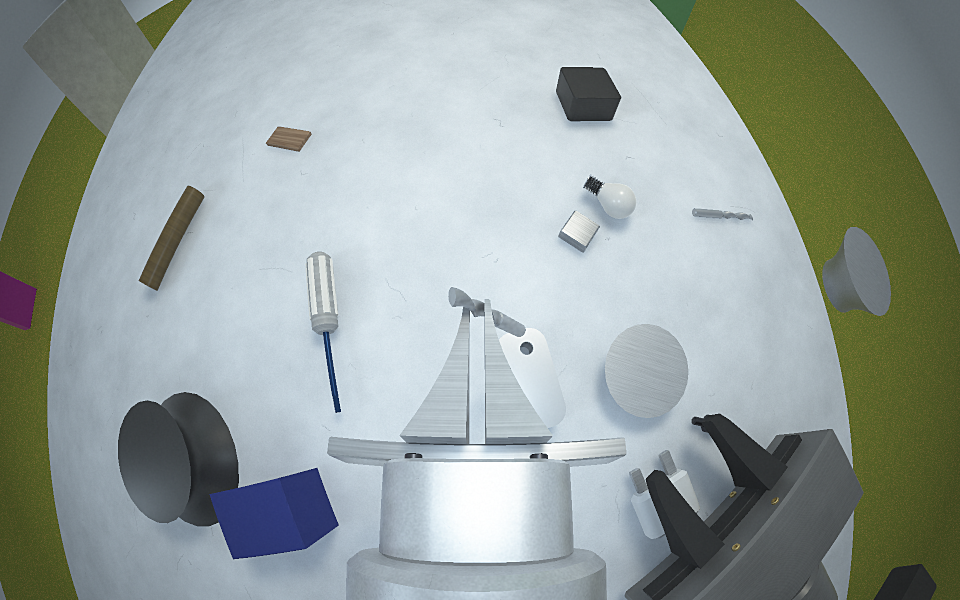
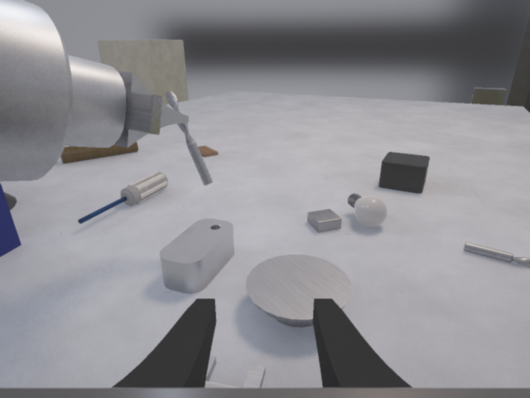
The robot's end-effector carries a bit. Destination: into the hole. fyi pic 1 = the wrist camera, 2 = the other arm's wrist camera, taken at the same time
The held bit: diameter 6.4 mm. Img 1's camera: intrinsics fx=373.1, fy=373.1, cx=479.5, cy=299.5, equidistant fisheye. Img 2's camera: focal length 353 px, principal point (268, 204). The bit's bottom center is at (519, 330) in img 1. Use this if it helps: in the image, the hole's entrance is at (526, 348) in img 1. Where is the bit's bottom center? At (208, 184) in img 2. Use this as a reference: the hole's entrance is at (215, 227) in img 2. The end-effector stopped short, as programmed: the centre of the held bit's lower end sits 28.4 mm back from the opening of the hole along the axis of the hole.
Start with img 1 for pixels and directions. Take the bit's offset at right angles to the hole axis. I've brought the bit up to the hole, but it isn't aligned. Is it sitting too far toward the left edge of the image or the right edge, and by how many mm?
The left edge, 7 mm
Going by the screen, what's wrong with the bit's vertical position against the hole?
It's high
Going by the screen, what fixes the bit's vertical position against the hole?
Bring it lower
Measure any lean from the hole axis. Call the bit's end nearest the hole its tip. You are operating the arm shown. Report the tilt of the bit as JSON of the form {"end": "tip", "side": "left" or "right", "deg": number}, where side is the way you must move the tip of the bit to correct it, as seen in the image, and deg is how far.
{"end": "tip", "side": "left", "deg": 26.3}
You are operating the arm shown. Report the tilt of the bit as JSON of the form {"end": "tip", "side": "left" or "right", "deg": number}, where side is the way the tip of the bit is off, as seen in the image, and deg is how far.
{"end": "tip", "side": "right", "deg": 26.3}
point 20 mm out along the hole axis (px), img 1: (531, 341)
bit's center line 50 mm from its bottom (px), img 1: (471, 305)
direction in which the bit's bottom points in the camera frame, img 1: [0.44, 0.25, 0.86]
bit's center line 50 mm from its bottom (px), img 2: (177, 112)
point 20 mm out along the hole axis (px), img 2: (213, 200)
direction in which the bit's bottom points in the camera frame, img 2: [0.38, 0.92, 0.14]
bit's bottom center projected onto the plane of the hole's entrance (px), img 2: (211, 222)
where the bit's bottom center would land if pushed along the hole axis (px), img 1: (514, 341)
